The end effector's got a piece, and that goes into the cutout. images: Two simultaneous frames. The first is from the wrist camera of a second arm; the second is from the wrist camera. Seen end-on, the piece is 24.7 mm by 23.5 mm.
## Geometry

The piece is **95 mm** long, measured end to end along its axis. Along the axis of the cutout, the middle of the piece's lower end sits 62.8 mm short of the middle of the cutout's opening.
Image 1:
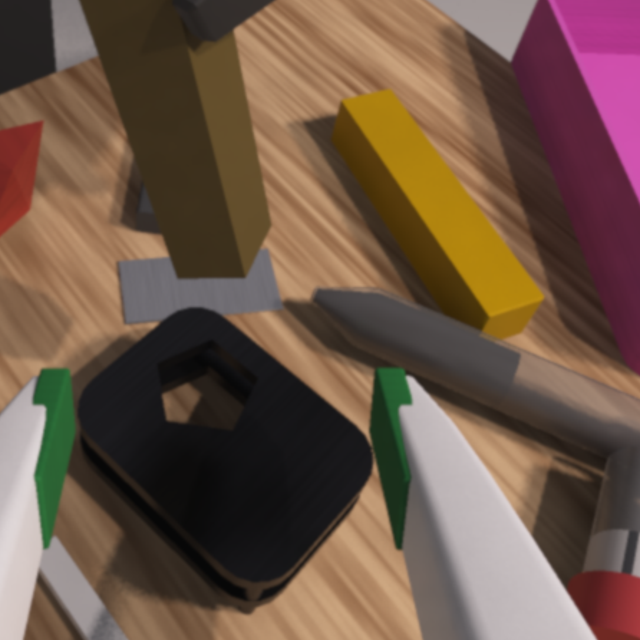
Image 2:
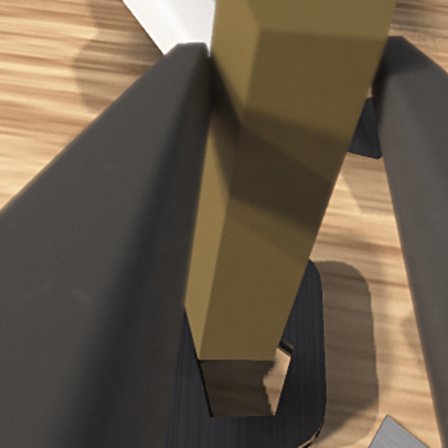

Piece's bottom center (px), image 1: (216, 240)
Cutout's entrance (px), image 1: (205, 385)
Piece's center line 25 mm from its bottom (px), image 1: (195, 166)
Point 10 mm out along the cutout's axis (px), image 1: (208, 367)
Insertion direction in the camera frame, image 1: [-0.08, 0.63, 0.77]
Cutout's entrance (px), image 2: (243, 366)
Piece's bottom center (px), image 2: (236, 308)
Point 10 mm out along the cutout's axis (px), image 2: (240, 359)
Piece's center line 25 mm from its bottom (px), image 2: (251, 250)
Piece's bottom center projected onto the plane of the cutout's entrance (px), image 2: (253, 366)
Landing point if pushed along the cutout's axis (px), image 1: (198, 378)

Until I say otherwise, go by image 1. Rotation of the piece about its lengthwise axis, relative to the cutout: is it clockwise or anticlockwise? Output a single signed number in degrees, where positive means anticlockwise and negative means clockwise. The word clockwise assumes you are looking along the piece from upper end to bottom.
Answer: 1

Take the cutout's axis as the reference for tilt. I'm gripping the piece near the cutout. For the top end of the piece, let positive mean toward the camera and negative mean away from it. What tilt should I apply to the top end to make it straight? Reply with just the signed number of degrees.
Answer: -2

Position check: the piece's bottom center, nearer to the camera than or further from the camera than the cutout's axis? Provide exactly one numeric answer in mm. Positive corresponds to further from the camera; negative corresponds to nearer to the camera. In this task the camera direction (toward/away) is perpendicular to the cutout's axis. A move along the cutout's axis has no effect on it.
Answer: 2

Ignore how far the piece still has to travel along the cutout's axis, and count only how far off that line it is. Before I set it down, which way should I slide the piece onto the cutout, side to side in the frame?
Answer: Right

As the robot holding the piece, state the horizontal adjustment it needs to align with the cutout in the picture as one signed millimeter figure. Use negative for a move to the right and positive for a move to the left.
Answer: -2 mm

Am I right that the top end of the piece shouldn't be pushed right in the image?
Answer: No

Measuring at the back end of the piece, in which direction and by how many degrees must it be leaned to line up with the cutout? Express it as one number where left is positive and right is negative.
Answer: -14°
